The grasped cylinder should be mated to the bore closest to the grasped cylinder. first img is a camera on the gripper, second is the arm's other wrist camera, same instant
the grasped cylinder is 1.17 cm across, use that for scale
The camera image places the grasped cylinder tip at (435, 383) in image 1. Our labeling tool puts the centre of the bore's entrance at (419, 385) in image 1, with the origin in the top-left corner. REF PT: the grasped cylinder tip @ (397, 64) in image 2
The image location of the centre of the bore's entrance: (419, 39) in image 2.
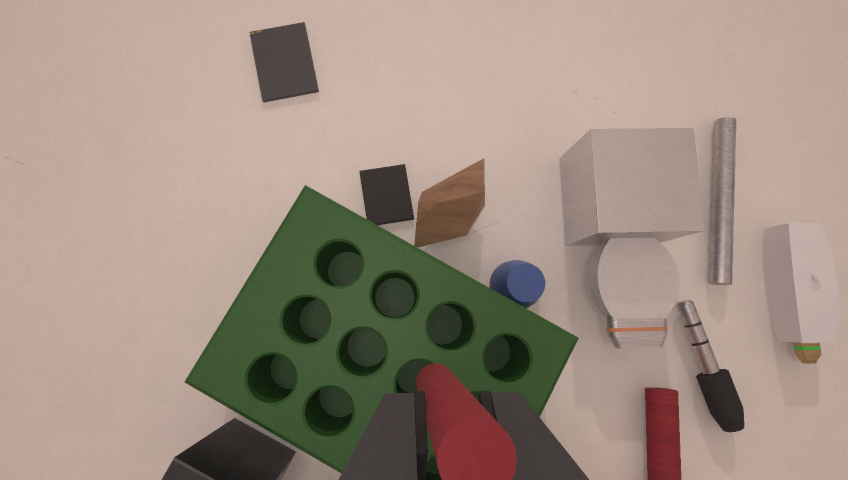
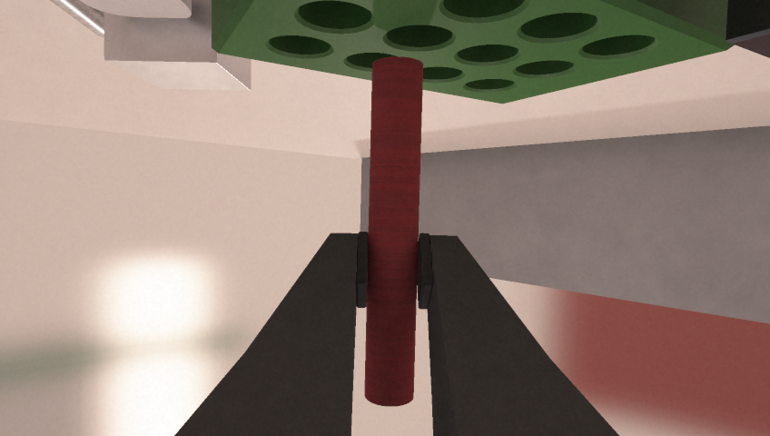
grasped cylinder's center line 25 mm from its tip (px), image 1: (443, 397)
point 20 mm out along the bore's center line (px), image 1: (422, 396)
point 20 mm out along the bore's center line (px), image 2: (416, 128)
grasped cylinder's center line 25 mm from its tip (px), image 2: (394, 174)
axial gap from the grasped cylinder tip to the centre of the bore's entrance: 5 mm
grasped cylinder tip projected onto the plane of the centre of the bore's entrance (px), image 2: (398, 40)
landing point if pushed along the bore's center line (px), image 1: (434, 380)

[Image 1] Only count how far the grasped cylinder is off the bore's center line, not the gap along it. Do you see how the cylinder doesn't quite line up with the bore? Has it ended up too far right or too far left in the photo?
It's ended up too far right.

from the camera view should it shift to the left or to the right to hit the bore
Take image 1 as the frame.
to the left

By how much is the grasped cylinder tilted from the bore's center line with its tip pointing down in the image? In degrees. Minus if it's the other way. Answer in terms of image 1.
0

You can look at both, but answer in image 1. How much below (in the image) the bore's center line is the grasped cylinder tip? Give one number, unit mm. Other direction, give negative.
-1

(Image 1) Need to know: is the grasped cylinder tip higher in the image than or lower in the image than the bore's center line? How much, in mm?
higher, 1 mm
